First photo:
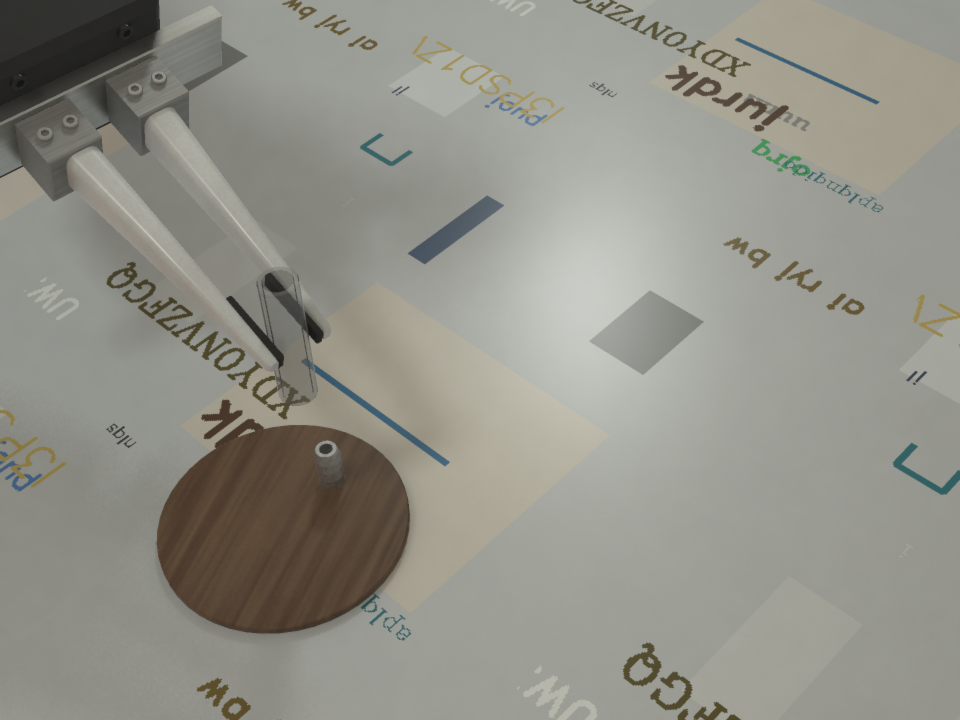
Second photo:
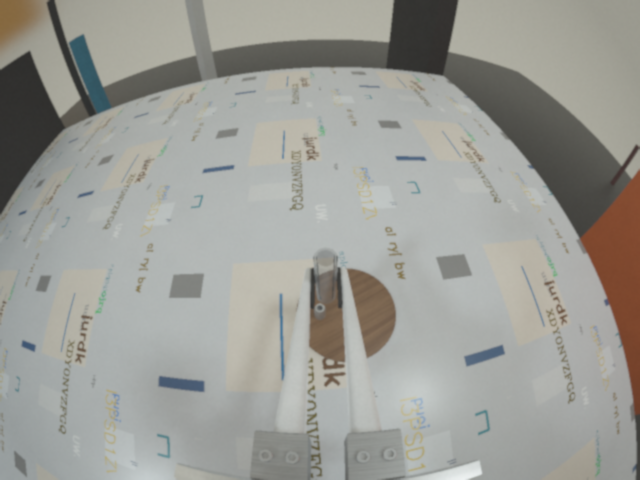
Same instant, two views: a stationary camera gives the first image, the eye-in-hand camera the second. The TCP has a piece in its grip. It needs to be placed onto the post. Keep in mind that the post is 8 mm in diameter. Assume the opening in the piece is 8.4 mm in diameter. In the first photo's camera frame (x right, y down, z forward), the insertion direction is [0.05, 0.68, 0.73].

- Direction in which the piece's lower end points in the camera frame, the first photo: [0.04, 0.69, 0.72]
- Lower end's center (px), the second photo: (326, 295)
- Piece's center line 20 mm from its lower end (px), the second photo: (326, 280)
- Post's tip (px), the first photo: (325, 448)
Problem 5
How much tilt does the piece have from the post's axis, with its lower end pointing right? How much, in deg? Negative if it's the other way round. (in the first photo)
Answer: -1
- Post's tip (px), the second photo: (319, 307)
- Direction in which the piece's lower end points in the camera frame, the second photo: [0.03, 0.57, 0.82]
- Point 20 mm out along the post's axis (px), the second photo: (319, 296)
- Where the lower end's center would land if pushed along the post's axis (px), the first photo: (311, 452)
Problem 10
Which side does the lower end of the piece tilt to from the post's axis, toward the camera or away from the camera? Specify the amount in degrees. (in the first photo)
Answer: 1 degree toward
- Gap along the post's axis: 26.3 mm
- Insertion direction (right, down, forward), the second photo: [0.01, 0.57, 0.82]
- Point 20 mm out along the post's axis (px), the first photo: (316, 403)
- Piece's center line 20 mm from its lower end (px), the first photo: (288, 341)
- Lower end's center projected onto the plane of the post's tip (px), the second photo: (325, 310)
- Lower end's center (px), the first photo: (298, 392)
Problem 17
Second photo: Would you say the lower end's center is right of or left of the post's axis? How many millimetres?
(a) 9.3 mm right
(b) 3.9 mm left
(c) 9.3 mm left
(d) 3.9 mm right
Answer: d
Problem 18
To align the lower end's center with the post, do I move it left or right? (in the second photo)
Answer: Left
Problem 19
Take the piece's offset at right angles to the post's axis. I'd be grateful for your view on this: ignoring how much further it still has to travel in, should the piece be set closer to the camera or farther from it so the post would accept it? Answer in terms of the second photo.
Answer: farther
